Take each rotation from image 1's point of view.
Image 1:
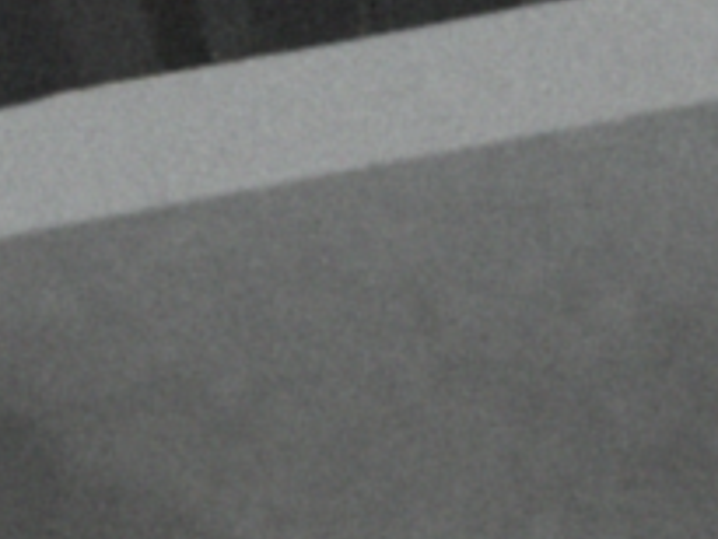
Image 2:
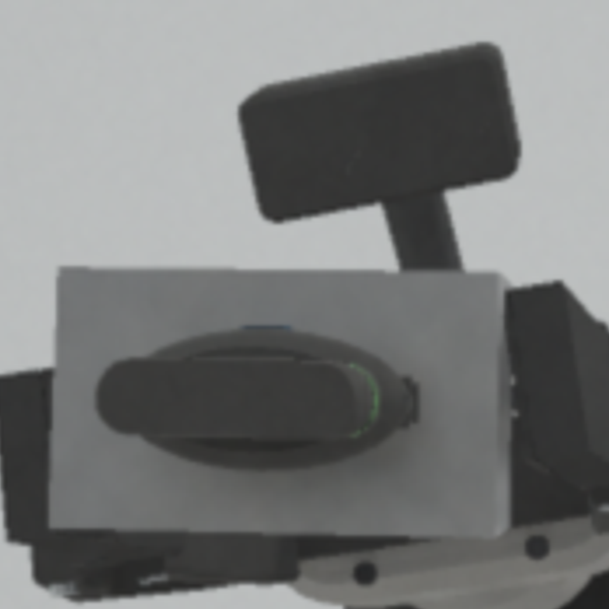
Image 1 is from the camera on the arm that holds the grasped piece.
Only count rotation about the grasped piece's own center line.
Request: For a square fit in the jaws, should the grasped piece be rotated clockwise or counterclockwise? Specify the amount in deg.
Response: clockwise, 10°
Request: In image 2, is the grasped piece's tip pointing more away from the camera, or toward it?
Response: toward
